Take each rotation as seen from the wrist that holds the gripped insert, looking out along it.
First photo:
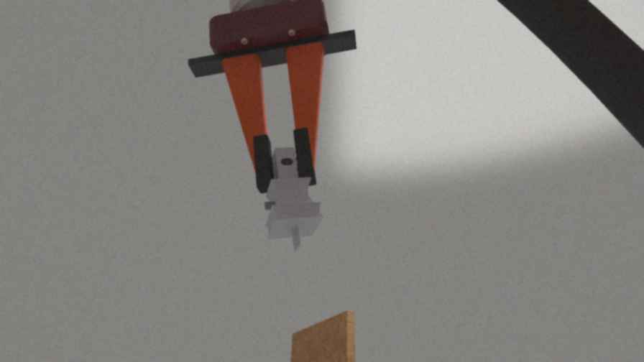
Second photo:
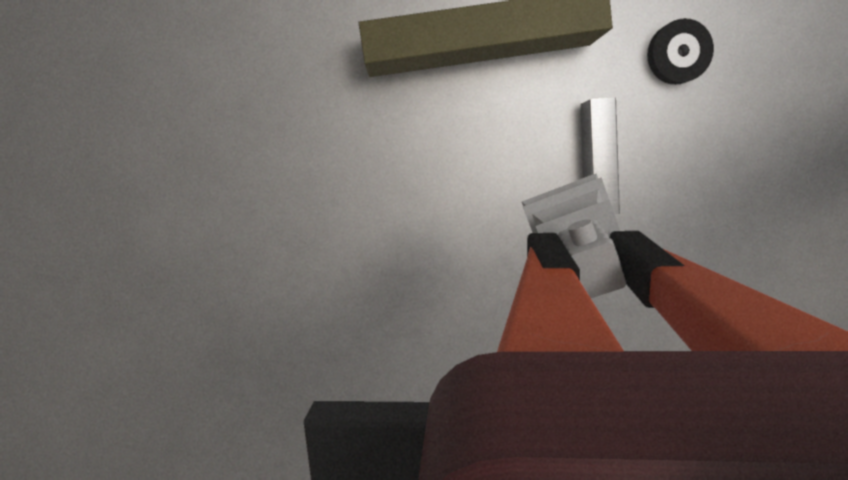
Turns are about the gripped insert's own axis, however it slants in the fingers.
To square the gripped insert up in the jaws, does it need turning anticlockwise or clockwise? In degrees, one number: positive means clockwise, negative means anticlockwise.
20
